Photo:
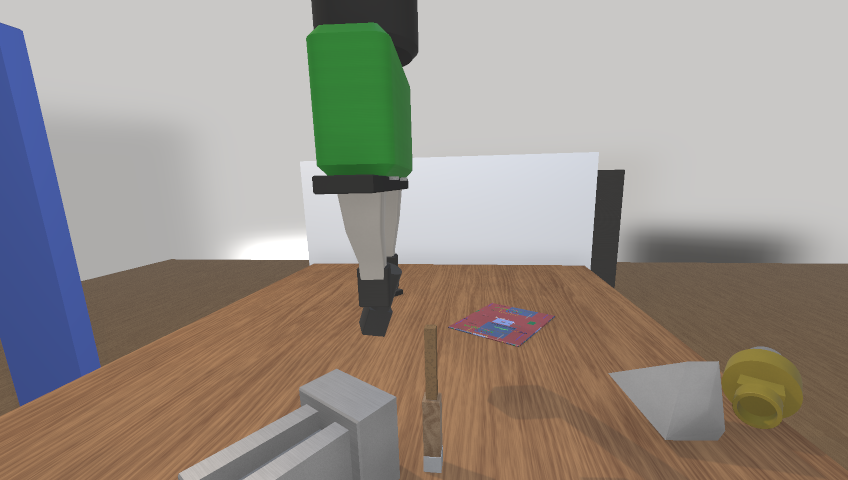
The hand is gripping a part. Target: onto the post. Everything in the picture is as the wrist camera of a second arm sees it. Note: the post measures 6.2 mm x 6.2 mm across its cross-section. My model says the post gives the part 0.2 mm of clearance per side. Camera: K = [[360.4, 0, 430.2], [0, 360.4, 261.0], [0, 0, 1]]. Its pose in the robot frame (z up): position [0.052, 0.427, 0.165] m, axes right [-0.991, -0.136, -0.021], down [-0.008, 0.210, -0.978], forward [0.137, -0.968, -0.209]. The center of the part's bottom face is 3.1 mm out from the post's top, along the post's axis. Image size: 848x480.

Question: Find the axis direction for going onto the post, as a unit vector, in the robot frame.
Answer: [0.00, 0.00, -1.00]
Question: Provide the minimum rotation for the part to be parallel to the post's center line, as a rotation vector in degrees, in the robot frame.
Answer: [3, 20, 0]
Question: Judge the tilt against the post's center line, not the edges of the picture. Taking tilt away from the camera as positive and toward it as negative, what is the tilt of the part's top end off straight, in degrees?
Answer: -8°
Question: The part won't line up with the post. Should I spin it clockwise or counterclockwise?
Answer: Spin it 28° clockwise.
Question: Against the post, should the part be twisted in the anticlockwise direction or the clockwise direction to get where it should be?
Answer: clockwise
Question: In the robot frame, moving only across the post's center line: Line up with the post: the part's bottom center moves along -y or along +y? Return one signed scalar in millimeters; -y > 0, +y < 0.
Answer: 13.7
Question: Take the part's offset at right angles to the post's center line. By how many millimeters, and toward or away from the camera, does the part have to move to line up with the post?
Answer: 6.8 mm away from the camera.
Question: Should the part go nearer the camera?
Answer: No
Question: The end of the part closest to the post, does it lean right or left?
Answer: It leans left.
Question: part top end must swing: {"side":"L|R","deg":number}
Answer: {"side":"L","deg":19}
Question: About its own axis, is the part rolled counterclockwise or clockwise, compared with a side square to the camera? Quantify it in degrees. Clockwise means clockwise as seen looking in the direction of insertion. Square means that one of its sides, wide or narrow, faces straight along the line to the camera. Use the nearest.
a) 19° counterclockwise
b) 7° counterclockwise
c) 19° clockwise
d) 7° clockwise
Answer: a
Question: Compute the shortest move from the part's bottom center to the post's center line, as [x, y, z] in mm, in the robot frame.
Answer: [-28.8, -13.7, 0.0]
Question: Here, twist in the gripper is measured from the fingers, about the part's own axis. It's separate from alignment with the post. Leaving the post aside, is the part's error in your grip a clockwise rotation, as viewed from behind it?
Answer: No
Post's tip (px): x=430, y=326
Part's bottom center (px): x=371, y=329
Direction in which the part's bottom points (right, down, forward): [-0.31, 0.90, 0.30]
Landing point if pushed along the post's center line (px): x=372, y=334
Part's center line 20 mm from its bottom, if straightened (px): x=369, y=292
